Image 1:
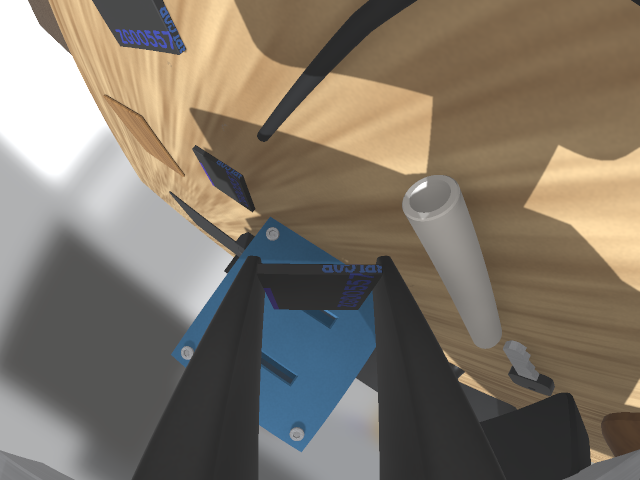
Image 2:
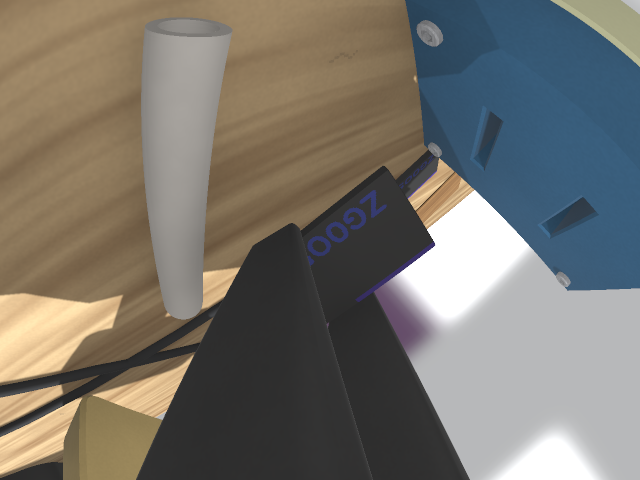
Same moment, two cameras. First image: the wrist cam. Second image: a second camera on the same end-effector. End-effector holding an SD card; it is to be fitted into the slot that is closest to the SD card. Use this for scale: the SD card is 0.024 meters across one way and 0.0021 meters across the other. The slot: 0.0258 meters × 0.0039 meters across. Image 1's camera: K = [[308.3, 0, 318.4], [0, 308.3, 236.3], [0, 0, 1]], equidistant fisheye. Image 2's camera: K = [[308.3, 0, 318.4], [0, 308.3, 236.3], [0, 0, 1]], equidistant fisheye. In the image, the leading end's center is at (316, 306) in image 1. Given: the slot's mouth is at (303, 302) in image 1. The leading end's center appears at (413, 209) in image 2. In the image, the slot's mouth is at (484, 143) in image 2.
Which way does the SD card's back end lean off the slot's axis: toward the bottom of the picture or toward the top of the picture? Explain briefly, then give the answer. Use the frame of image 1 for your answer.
Leading end at (316, 306)
30 mm back along its center line: (319, 272)
If it were straight, that would be at (312, 289)
The difference has a component of 17.6 px toward the top of the picture
At about 5.12 px/mm, that's 17.6 / 5.12 = 3.4 mm
Its back end leans asin(3.4 / 30) = 7° that way, so its leading end points toward the bottom of the picture
Final answer: Up
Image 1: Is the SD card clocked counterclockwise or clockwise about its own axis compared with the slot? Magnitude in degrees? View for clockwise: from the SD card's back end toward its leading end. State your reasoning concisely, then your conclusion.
Across its leading end, its midline runs from (274, 305) to (357, 306)
Matched to the slot, that would run from (282, 283) to (351, 329)
So it's rolled about 34° counterclockwise
Final answer: 34° counterclockwise
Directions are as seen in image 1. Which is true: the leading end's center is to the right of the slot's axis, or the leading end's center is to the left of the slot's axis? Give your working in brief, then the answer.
Leading end at (316, 306), slot at (303, 302)
Gap along the axis ≈ 24.5 mm
Pushed straight in, it lands at (317, 313)
Its miss has a component of 14.5 px right
Scale that way ≈ 2.75 px/mm
Offset = 14.5 / 2.75 = 5.3 mm
Final answer: Right
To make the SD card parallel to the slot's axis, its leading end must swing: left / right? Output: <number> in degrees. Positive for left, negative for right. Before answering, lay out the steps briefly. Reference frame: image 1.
Leading end at (316, 306)
30 mm back along its center line: (319, 272)
If it were straight, that would be at (312, 289)
The difference has a component of 7.4 px right
At about 5.23 px/mm, that's 7.4 / 5.23 = 1.4 mm
Its back end leans asin(1.4 / 30) = 3° that way, so its leading end points left
Final answer: -3
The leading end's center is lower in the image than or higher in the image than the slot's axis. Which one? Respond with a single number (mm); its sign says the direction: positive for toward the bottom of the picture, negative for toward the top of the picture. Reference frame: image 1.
4.0
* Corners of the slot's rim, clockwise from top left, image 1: (277, 279), (335, 317), (329, 326), (271, 287)
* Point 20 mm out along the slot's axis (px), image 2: (427, 201)
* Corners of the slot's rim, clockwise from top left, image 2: (485, 109), (500, 121), (482, 169), (471, 160)
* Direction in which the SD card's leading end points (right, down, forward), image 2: [0.77, -0.60, -0.20]
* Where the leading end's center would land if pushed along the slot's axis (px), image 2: (489, 131)
